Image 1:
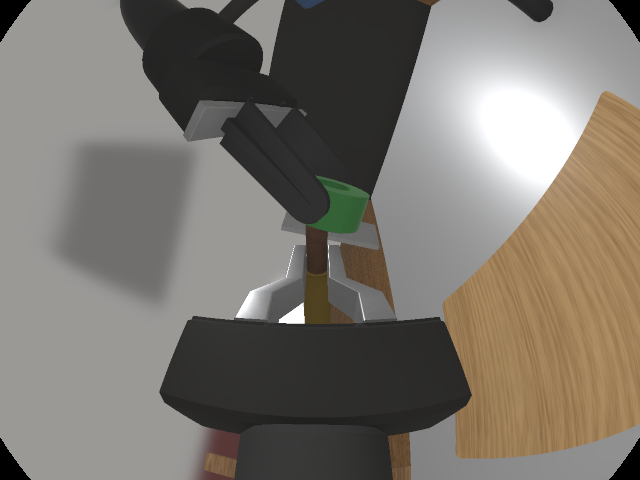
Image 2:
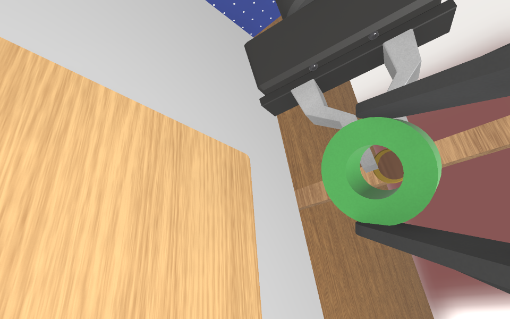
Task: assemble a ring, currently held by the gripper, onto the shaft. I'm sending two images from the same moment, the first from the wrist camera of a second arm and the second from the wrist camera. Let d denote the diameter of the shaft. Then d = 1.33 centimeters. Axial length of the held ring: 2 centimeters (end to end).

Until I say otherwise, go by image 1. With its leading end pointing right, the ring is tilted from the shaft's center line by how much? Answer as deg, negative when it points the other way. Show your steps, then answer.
Leading end at (323, 217)
20 mm back along its center line: (332, 184)
If it were straight, that would be at (323, 183)
The difference has a component of 9.1 px right
At about 1.8 px/mm, that's 9.1 / 1.8 = 5.1 mm
Its rear end leans asin(5.1 / 20) = 15° that way, so its leading end points left
=> -15
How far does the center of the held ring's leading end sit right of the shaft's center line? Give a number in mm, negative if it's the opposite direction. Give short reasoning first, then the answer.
Leading end at (323, 217), shaft at (316, 225)
Gap along the axis ≈ 5.5 mm
Pushed straight on, it lands at (323, 226)
Its miss has a component of 6.8 px right
Scale that way ≈ 1.69 px/mm
Offset = 6.8 / 1.69 = 4.0 mm
=> 4.0
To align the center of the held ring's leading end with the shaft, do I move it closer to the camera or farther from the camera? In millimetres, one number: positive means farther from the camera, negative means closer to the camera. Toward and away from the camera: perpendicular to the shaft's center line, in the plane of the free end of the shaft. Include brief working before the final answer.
Leading end at (323, 217), shaft at (316, 225)
Gap along the axis ≈ 5.5 mm
Pushed straight on, it lands at (323, 226)
Its miss has a component of 0.5 px closer to the camera
Scale that way ≈ 0.63 px/mm
Offset = 0.5 / 0.63 = 0.8 mm
=> 0.8
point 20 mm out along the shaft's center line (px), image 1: (316, 193)
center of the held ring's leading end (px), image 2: (384, 166)
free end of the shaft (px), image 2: (393, 165)
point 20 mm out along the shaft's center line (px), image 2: (396, 164)
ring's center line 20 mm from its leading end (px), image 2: (372, 172)
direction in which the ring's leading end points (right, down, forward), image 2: [0.60, -0.10, 0.80]
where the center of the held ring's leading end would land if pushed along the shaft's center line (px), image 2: (384, 166)
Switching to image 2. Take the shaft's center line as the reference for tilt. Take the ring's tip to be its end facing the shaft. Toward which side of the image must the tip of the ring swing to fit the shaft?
Left
